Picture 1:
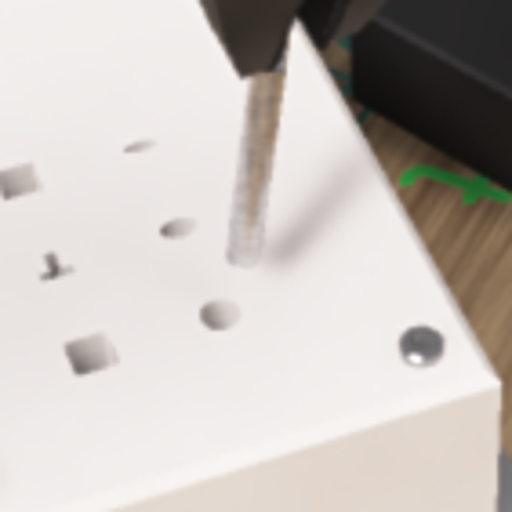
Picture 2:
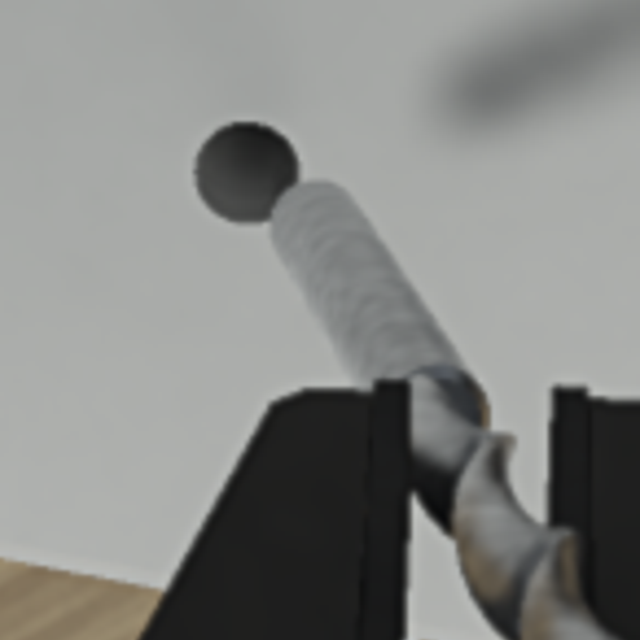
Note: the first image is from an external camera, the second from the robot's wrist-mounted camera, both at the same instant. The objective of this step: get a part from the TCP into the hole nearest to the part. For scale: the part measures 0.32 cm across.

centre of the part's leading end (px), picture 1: (242, 260)
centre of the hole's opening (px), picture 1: (220, 314)
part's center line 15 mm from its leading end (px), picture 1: (260, 126)
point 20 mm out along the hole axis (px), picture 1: (207, 163)
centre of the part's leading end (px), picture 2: (314, 224)
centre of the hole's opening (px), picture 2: (247, 173)
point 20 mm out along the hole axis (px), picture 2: (200, 373)
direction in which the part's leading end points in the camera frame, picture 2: [-0.17, -0.04, 0.99]
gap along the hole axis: 5.8 mm
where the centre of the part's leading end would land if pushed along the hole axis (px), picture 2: (322, 172)
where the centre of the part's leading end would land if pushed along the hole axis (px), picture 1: (245, 302)

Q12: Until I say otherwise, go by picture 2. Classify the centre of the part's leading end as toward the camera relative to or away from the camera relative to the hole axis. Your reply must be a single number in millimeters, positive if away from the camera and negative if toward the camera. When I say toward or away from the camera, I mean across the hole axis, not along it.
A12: -0.6

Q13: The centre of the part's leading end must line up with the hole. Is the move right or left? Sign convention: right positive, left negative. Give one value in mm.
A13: -2.6

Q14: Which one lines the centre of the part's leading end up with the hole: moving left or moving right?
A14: left

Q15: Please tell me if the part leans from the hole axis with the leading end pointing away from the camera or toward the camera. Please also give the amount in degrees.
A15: 6° away

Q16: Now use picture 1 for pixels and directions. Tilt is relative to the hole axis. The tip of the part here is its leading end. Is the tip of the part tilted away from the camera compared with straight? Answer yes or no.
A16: no

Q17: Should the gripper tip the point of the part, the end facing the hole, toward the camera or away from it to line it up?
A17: Away from it

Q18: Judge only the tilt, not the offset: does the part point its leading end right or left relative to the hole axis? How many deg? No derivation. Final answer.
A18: 9° left

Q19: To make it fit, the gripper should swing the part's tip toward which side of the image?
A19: Right
